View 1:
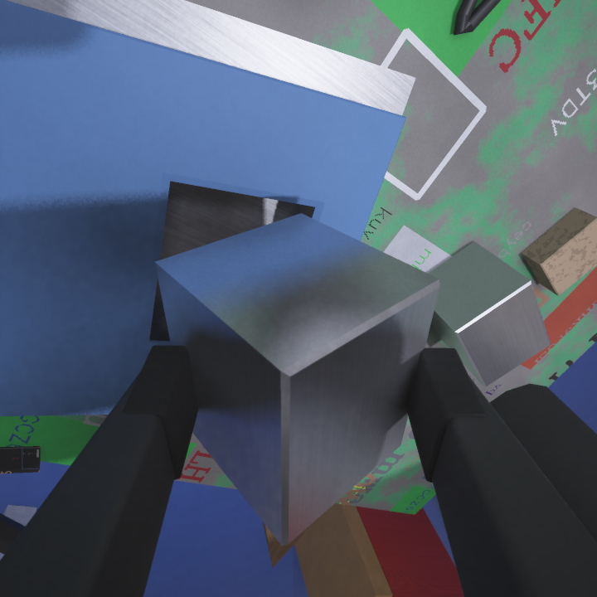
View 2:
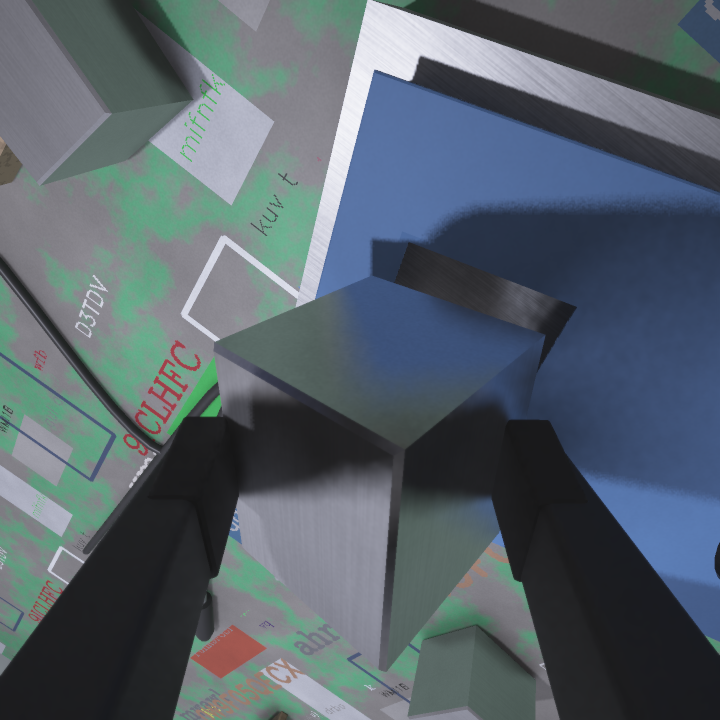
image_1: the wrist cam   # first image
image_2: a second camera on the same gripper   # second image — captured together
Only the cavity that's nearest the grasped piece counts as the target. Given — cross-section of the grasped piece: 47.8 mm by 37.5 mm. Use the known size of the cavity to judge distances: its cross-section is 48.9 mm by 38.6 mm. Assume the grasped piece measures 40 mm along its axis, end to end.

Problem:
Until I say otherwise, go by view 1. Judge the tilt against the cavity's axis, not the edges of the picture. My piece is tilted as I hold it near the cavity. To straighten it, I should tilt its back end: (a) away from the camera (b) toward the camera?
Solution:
b
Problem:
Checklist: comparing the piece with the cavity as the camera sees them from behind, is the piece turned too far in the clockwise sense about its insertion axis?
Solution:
No
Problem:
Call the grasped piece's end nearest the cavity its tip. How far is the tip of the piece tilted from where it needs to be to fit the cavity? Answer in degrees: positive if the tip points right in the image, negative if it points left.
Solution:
-24°
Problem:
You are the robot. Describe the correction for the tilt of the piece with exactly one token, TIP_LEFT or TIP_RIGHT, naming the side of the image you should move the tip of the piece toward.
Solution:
TIP_RIGHT
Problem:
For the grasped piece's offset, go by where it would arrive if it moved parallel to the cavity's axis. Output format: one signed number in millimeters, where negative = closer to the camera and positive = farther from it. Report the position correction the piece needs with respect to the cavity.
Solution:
-1.2
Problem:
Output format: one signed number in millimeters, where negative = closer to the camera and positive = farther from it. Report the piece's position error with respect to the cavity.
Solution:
1.2
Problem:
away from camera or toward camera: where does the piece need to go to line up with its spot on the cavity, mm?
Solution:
toward camera, 1.2 mm
